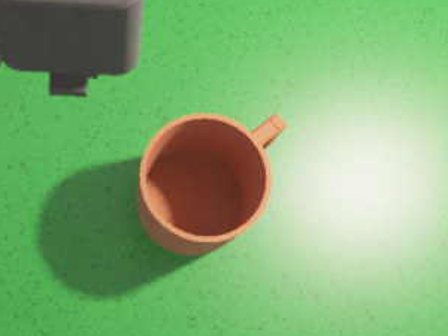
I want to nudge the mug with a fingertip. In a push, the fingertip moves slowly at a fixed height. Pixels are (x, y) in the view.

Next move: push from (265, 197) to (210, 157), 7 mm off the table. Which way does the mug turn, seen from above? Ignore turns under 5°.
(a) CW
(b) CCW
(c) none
b

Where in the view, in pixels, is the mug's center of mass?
(202, 186)

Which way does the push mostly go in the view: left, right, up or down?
left
